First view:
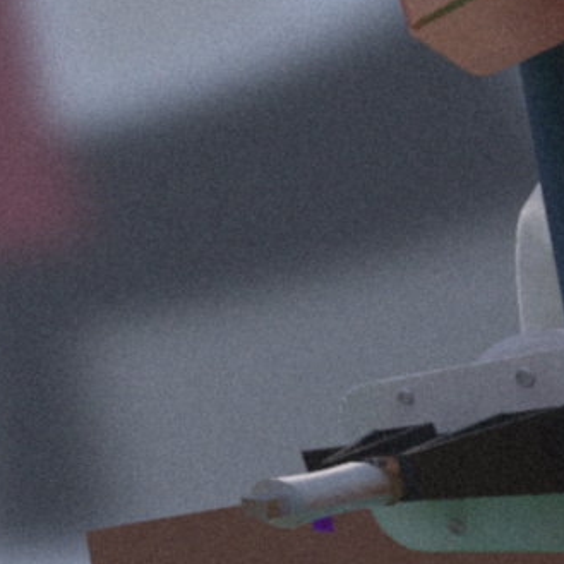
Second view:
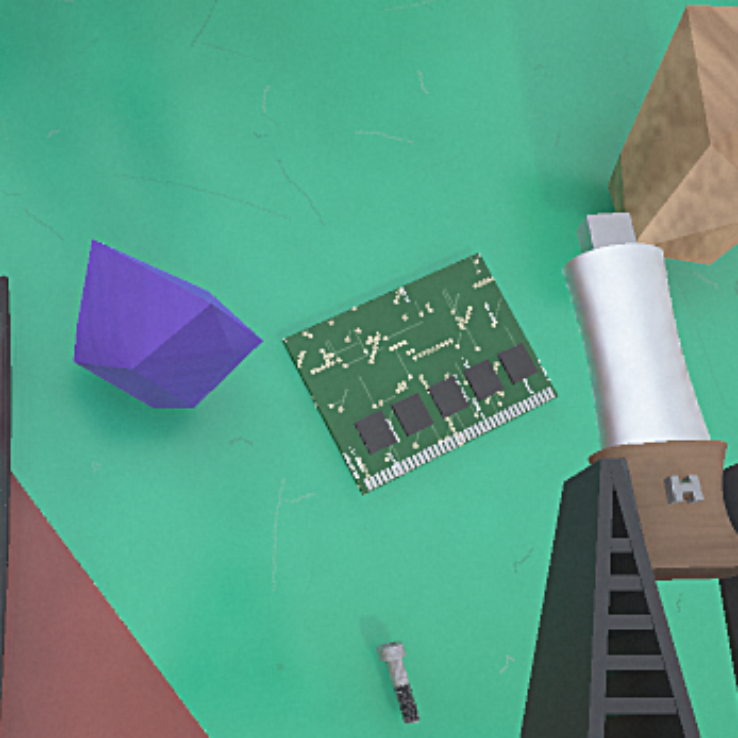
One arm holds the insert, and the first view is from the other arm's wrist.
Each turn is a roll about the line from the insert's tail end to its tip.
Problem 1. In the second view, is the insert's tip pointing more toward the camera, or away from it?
Away

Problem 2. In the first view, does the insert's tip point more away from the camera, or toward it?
Toward

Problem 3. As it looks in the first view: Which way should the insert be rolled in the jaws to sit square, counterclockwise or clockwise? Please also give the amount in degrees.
Counterclockwise, 6.5°

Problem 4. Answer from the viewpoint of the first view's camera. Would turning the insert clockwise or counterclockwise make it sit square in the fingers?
Counterclockwise
